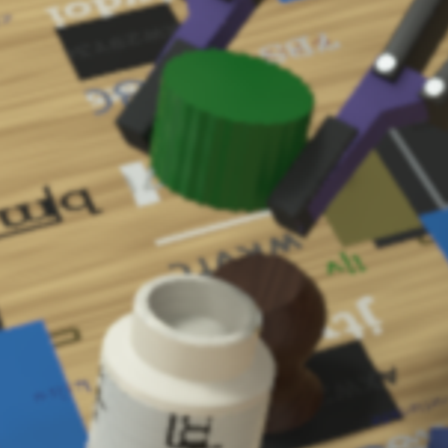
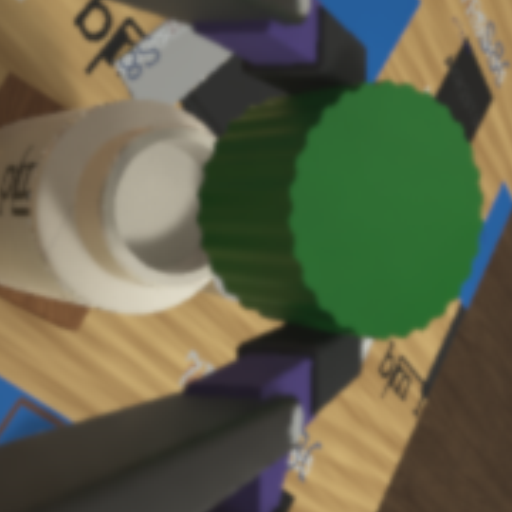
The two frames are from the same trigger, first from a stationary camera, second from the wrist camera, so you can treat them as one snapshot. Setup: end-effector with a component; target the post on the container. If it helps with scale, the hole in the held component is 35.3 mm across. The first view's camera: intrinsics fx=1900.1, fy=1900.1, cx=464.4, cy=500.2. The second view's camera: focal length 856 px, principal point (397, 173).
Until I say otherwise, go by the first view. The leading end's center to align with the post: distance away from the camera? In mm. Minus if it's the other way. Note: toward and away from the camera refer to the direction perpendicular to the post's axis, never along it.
0.0
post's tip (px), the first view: (198, 307)
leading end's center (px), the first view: (223, 173)
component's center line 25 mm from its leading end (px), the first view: (239, 88)
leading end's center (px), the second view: (297, 208)
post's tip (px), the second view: (180, 206)
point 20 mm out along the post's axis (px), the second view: (229, 207)
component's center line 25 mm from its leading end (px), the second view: (393, 209)
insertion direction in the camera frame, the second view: [-0.67, 0.02, 0.74]
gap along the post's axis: 42.5 mm
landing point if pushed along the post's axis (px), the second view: (180, 206)
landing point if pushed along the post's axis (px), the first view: (198, 307)
